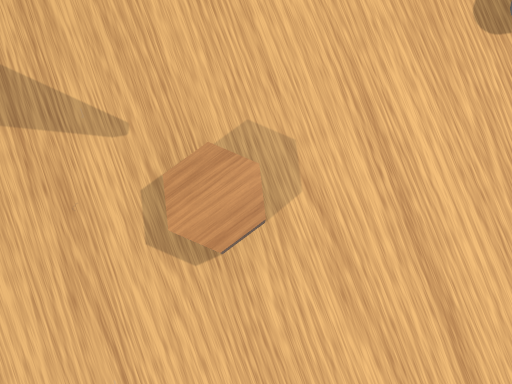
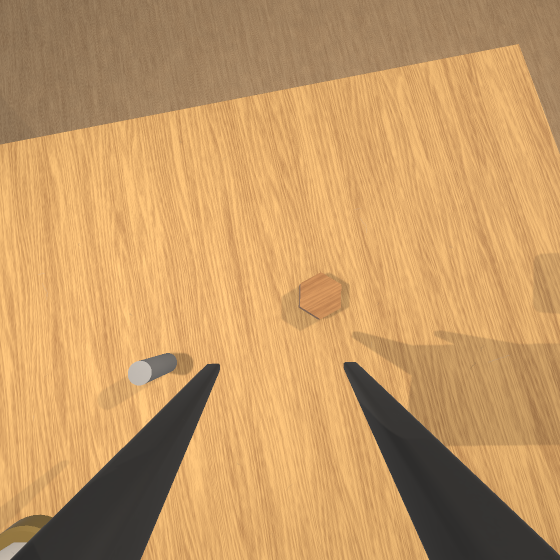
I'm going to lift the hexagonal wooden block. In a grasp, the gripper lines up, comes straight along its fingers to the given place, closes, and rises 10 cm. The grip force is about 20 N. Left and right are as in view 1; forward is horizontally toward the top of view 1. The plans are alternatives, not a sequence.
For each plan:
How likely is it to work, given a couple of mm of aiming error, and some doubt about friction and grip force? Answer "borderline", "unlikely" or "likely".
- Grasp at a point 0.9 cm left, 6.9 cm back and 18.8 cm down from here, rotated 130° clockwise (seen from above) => unlikely
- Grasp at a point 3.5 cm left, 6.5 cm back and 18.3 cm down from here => likely
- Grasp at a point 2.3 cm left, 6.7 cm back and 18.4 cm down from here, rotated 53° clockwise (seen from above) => unlikely
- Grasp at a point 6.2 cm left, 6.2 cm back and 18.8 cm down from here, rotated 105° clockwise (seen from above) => unlikely
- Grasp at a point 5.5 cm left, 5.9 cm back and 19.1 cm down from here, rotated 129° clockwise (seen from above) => unlikely
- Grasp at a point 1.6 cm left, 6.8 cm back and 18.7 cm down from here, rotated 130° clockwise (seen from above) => unlikely
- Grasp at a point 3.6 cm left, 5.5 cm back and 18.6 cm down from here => likely
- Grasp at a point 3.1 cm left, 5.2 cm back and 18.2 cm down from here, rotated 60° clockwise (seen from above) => likely
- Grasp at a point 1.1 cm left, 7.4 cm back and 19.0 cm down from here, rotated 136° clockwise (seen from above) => unlikely
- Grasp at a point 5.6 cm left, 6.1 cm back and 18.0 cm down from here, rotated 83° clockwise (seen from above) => borderline
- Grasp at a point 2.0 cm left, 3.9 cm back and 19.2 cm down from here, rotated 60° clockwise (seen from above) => unlikely
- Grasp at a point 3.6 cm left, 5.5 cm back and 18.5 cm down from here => likely
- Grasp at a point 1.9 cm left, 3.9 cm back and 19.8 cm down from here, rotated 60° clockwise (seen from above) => unlikely
